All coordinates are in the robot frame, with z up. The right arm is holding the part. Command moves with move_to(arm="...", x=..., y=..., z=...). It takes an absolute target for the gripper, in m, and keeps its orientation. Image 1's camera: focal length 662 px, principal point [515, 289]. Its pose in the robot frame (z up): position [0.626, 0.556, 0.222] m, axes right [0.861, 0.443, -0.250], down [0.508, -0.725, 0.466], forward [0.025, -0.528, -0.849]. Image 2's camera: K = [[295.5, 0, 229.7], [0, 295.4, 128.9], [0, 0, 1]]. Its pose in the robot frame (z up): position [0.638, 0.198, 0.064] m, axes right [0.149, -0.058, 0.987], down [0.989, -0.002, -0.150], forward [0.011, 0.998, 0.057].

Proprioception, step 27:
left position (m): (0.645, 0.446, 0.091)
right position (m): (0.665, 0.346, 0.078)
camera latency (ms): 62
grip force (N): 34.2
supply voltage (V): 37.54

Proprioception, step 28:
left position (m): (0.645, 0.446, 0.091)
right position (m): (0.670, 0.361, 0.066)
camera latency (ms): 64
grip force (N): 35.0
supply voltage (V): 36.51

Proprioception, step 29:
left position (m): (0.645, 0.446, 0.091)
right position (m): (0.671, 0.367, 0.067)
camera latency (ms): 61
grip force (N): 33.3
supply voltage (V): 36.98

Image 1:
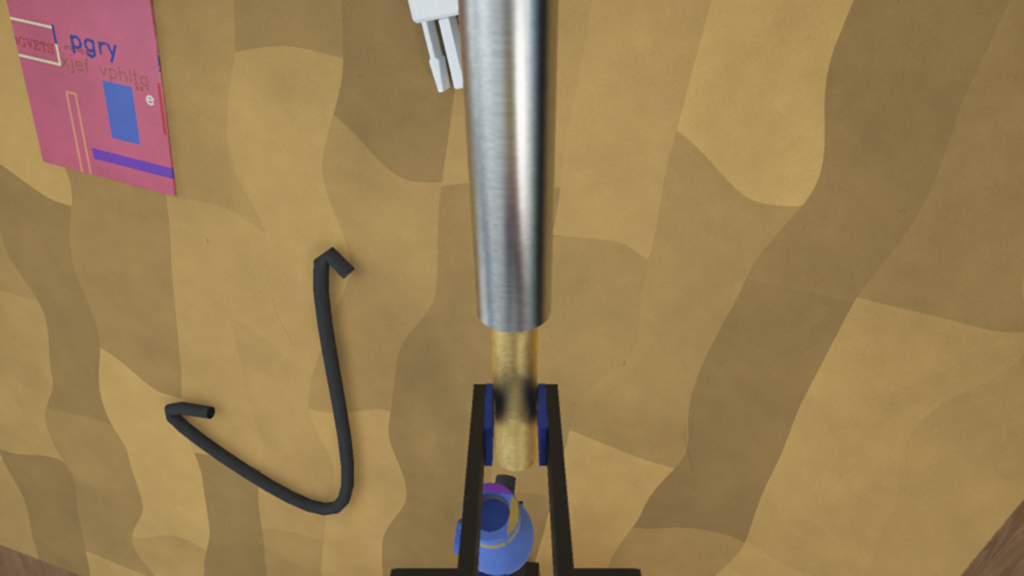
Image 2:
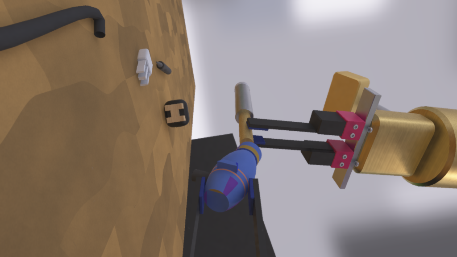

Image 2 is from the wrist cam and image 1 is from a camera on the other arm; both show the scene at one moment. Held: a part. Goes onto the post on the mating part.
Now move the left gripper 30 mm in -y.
move_to(arm="left", x=0.645, y=0.416, z=0.091)

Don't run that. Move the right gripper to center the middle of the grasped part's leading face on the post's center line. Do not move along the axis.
move_to(arm="right", x=0.678, y=0.371, z=0.065)
